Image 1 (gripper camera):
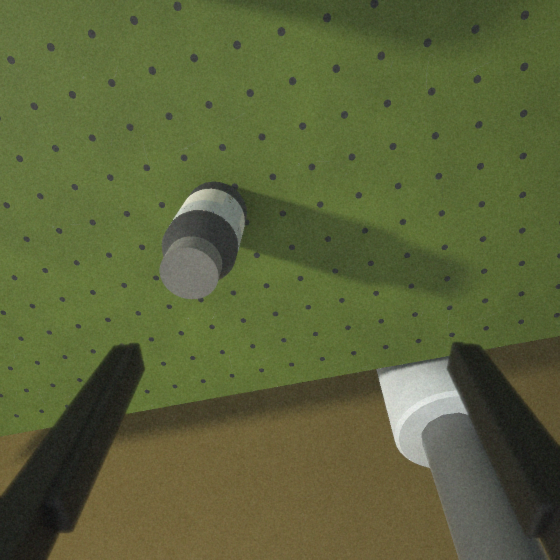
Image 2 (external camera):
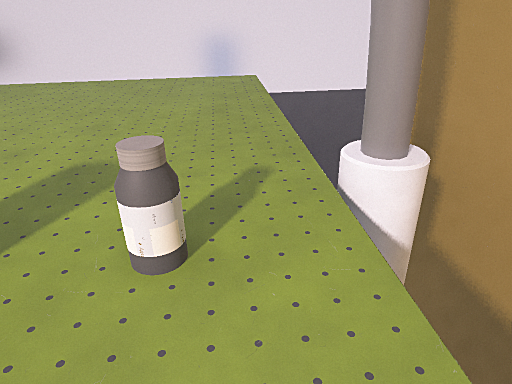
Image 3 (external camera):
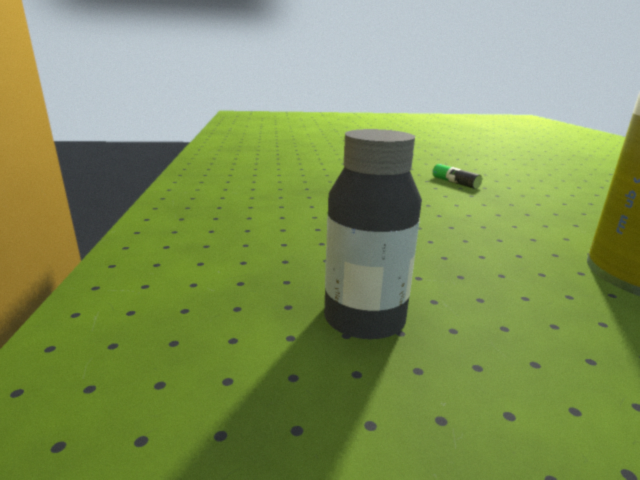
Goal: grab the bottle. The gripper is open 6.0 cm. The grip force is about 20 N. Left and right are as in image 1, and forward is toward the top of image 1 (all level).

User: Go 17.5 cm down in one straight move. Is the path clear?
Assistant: Yes
